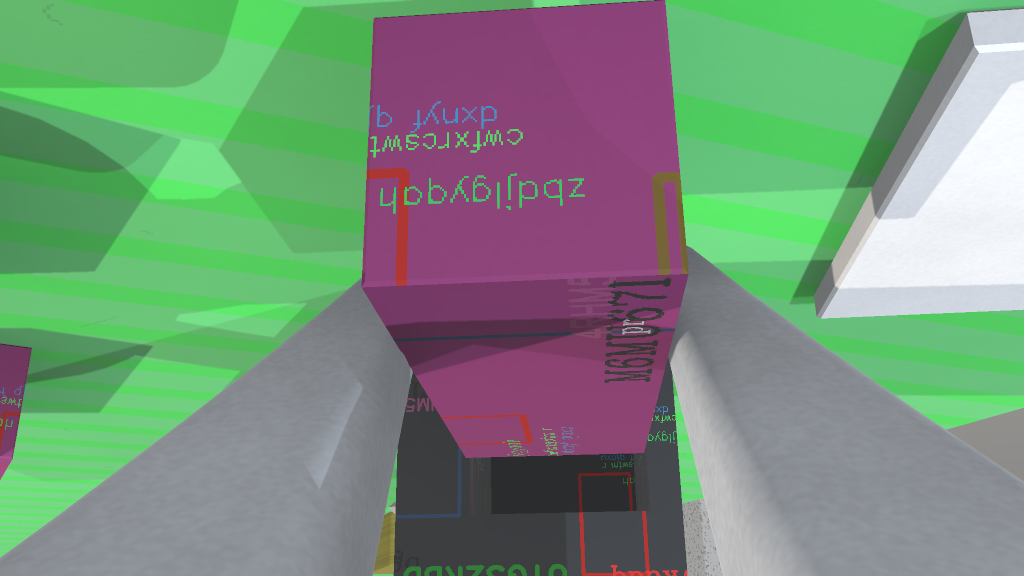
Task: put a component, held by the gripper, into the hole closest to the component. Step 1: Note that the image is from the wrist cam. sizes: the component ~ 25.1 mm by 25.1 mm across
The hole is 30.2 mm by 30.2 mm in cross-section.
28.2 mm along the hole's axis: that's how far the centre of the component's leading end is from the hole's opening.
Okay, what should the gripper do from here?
It's lined up and straight, so guide it straight in.
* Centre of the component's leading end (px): [551, 370]
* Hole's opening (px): [556, 424]
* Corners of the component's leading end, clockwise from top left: [466, 293], [633, 286], [643, 453], [466, 458]
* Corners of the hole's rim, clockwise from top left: [470, 344], [639, 338], [650, 510], [469, 514]
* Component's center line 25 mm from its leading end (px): [544, 313]
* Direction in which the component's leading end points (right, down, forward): [0.09, 0.36, 0.93]
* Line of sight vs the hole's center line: 14°
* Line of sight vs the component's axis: 16°
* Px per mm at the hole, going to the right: 5.8
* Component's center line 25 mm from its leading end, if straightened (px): [545, 312]
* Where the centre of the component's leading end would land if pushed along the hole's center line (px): [557, 417]
